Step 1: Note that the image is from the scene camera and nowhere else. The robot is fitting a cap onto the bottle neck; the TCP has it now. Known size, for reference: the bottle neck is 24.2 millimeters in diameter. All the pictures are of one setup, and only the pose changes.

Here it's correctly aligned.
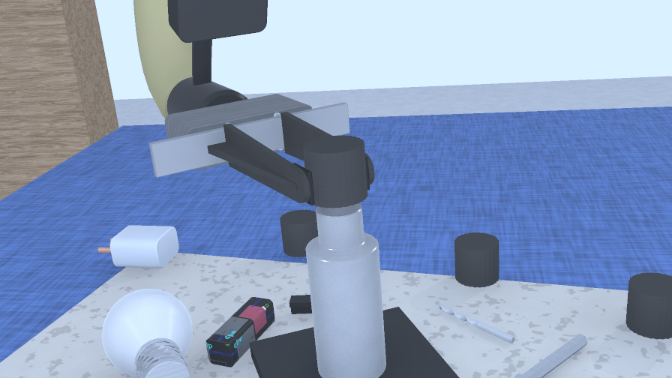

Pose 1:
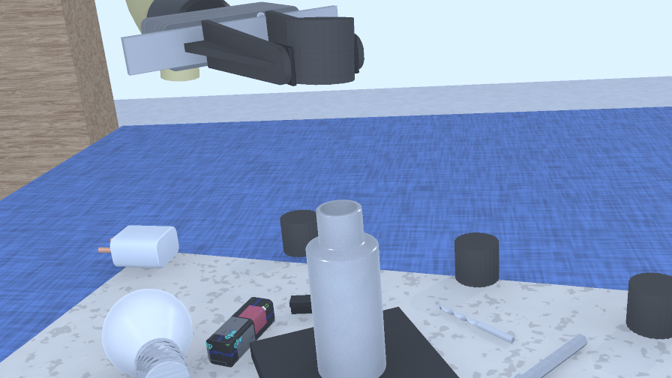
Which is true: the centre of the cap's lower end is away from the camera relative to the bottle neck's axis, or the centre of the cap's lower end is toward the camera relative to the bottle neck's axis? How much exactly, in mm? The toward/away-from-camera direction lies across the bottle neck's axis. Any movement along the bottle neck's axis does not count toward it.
11.0 mm toward
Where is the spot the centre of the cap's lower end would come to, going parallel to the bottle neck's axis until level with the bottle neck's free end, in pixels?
[333, 216]
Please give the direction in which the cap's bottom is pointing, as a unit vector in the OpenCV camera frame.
[0.02, 0.96, 0.28]

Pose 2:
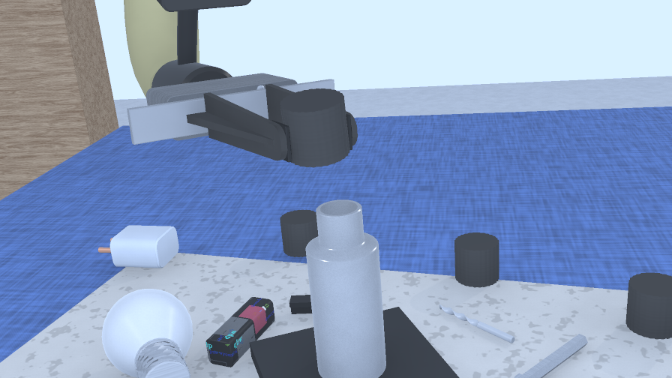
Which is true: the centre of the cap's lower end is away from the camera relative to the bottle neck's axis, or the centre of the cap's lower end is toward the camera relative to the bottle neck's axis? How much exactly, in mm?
4.1 mm toward
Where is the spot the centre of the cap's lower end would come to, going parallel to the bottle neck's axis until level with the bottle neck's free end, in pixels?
[324, 212]
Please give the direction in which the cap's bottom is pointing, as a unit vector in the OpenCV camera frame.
[0.11, 0.88, 0.47]

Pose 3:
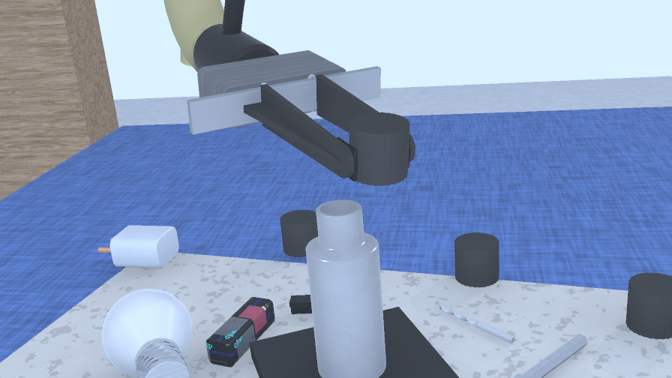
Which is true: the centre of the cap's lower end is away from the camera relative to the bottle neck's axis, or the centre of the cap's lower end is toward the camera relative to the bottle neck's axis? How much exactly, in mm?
13.3 mm away
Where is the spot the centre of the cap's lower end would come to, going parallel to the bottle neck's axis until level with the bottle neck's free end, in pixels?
[379, 195]
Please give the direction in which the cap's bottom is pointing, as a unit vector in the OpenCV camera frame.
[0.01, 0.89, 0.45]

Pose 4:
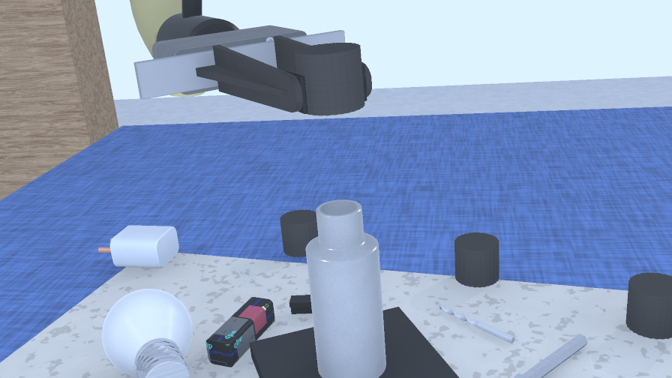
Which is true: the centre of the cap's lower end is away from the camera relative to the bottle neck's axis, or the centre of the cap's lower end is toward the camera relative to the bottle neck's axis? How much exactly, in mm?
6.3 mm toward
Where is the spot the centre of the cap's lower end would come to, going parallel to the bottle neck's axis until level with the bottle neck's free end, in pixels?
[341, 212]
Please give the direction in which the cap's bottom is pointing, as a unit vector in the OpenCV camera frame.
[0.09, 0.93, 0.35]

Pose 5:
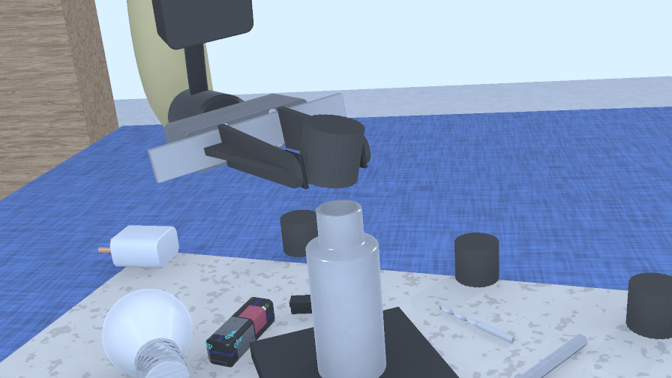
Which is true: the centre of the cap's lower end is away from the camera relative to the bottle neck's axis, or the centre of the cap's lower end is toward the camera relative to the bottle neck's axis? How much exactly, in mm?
3.5 mm away
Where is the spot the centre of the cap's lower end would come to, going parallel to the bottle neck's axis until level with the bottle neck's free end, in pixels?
[330, 206]
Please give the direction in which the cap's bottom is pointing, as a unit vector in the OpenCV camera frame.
[-0.12, 0.91, 0.39]

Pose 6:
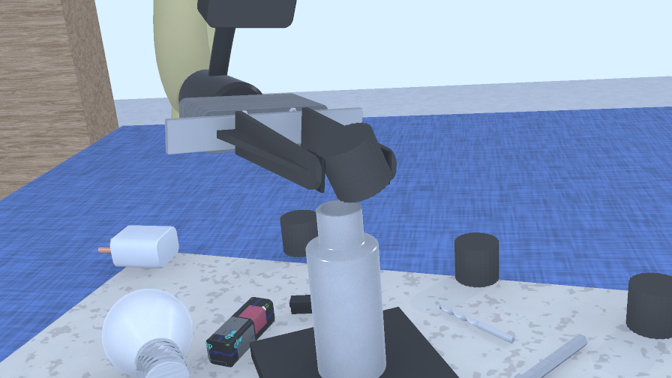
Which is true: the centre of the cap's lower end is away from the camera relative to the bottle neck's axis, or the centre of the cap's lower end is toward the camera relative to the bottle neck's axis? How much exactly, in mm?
4.7 mm away
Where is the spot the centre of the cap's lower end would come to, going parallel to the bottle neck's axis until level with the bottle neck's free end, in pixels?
[365, 202]
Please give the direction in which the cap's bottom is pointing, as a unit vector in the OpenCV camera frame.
[0.39, 0.80, 0.46]

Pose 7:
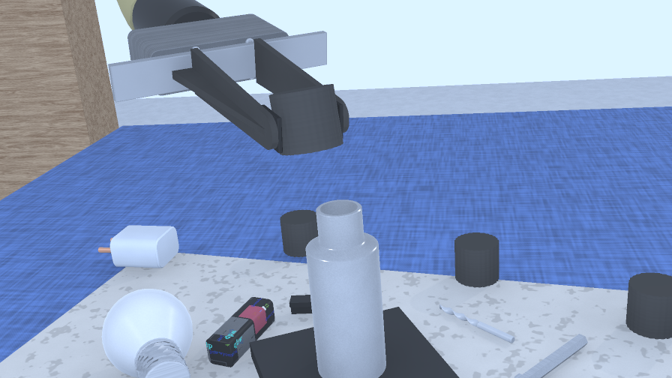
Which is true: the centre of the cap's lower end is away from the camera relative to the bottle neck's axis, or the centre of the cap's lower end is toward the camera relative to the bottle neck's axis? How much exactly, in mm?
15.8 mm toward
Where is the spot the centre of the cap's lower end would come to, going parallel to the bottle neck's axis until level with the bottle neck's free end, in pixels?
[318, 221]
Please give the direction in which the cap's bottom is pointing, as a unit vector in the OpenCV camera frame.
[0.17, 0.97, 0.19]
